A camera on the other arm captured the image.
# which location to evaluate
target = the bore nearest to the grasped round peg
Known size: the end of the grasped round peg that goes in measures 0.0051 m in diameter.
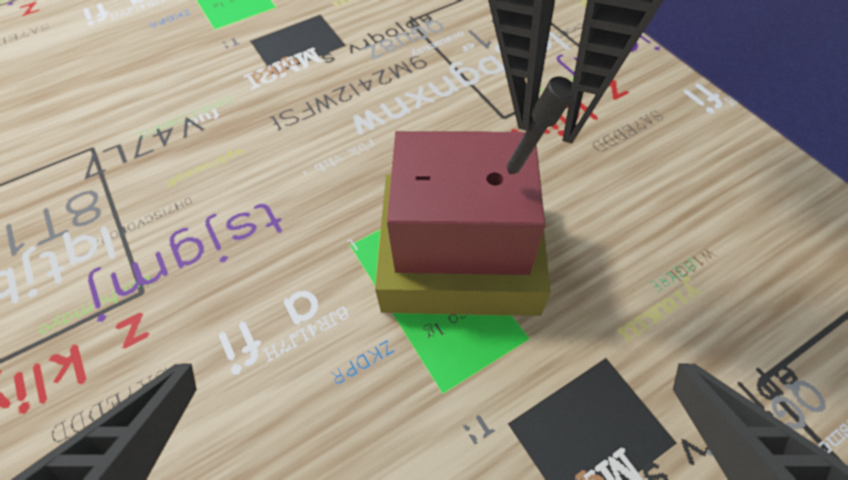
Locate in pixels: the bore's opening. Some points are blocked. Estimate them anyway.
(494, 178)
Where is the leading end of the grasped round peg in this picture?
(510, 172)
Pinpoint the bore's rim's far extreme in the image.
(495, 172)
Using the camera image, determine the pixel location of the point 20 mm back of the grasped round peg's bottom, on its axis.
(531, 137)
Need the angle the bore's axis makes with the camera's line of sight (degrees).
39.1
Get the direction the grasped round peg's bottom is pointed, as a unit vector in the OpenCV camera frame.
[-0.17, 0.42, 0.89]
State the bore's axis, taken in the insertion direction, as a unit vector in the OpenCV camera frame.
[0.03, 0.53, 0.85]
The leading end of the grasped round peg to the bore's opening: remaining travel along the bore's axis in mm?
7 mm
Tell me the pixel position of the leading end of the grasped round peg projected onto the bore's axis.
(496, 165)
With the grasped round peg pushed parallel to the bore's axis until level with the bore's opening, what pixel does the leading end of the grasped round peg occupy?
(508, 185)
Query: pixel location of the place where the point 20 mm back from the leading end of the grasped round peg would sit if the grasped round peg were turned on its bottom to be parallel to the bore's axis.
(518, 130)
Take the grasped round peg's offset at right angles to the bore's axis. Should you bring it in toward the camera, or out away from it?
Out away from it
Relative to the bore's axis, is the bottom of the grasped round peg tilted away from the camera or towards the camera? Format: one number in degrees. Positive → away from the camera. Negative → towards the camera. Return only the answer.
4.5
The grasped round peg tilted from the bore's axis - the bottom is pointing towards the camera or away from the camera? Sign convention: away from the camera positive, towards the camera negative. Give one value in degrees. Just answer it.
4.5
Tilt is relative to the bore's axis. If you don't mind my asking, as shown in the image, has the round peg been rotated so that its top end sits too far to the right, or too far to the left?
Its top end sits 12.9° too far to the right.
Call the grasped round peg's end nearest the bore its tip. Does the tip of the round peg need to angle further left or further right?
Further right
